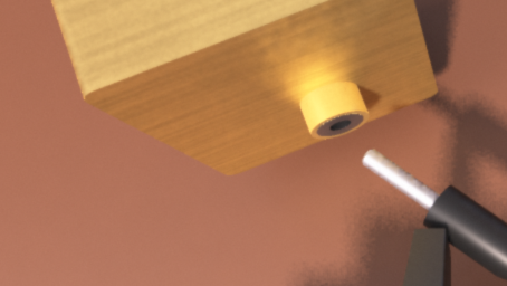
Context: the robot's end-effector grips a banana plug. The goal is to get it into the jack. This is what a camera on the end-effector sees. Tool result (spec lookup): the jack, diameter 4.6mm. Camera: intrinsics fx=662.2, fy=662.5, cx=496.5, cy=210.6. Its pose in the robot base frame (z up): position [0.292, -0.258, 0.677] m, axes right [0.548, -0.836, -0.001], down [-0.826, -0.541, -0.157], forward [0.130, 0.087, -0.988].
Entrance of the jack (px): (340, 125)
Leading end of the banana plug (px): (366, 155)
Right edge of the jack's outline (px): (350, 121)
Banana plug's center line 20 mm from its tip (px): (445, 210)
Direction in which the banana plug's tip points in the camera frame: [-0.82, -0.57, 0.09]
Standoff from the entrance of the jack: 9 mm
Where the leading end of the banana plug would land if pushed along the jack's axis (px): (351, 116)

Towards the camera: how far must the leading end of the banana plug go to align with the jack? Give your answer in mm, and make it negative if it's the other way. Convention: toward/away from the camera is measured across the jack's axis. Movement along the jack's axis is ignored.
-3

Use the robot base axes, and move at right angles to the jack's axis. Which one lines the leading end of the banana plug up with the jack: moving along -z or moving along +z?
-z

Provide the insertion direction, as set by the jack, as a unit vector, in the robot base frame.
[0.56, 0.83, 0.00]

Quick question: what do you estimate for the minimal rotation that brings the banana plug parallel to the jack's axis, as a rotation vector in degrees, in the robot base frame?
[0, 0, -32]

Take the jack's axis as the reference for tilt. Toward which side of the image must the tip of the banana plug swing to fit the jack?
Right

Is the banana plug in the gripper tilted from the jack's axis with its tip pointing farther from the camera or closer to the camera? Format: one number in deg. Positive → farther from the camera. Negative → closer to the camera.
4

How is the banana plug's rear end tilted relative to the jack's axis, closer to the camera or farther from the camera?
Closer
